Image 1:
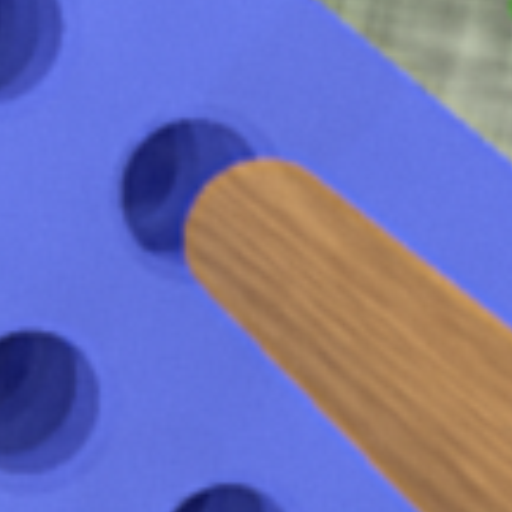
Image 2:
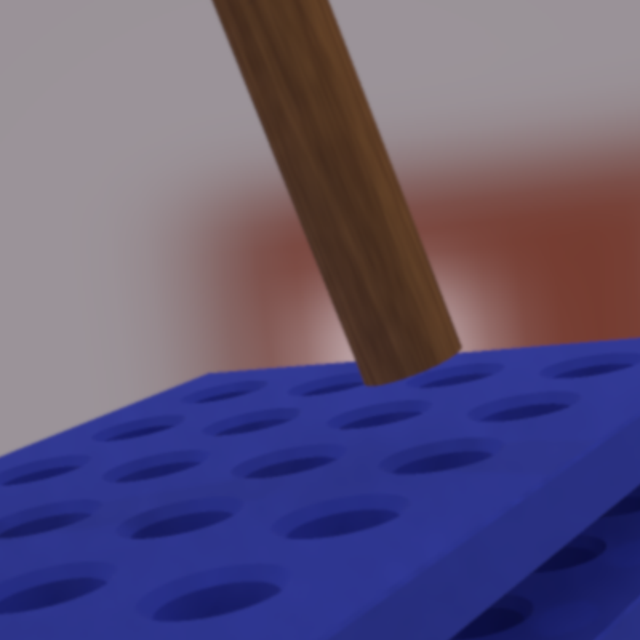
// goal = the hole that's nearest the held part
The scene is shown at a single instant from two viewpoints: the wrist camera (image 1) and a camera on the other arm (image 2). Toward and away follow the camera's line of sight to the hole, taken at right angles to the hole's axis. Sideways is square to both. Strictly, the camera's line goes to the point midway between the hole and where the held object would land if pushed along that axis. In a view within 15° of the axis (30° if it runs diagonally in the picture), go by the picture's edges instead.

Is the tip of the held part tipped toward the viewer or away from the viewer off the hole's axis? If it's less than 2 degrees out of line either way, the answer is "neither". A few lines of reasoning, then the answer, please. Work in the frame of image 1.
Tip at (259, 233)
30 mm back along its center line: (435, 392)
If it were straight, that would be at (443, 308)
The difference has a component of 30.2 px away from the viewer
At about 14.5 px/mm, that's 30.2 / 14.5 = 2.1 mm
Its rear end leans asin(2.1 / 30) = 4° that way, so its tip points toward the viewer
So: toward
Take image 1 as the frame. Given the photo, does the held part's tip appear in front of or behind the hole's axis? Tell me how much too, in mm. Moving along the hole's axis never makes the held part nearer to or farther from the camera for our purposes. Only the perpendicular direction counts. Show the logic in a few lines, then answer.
Image 1: tip at (259, 233), hole at (198, 194)
Image 2: tip at (413, 365), hole at (441, 455)
Let g be the gap along the axis, d the offset away from image 1's camera, and s the offset downward in image 1
s ≈ 1.1 mm
In image 1 it looks 5.5 mm out along the axis: 0.38 g + 0.93 d - 0.01 s = 5.5
In image 2 it looks 11.1 mm out along the axis: 0.97 g - 0.22 d + 0.06 s = 11.1
Solving: g = 11.6 mm, d = 1.2 mm
So: 1.2 mm behind
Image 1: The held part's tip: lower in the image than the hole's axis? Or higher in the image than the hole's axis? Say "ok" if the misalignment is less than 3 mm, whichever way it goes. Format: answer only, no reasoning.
ok
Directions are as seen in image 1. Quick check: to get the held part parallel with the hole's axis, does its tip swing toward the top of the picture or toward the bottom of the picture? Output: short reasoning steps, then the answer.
Tip at (259, 233)
30 mm back along its center line: (435, 392)
If it were straight, that would be at (443, 308)
The difference has a component of 80.3 px toward the bottom of the picture
At about 15.53 px/mm, that's 80.3 / 15.53 = 5.2 mm
Its rear end leans asin(5.2 / 30) = 10° that way, so its tip points toward the top of the picture
So: down
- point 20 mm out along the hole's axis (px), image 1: (295, 232)
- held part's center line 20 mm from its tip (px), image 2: (351, 207)
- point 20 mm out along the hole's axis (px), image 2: (411, 292)
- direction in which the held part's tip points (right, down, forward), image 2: [0.37, 0.91, 0.16]
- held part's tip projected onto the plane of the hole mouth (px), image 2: (430, 459)
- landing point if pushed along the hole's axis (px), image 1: (206, 211)
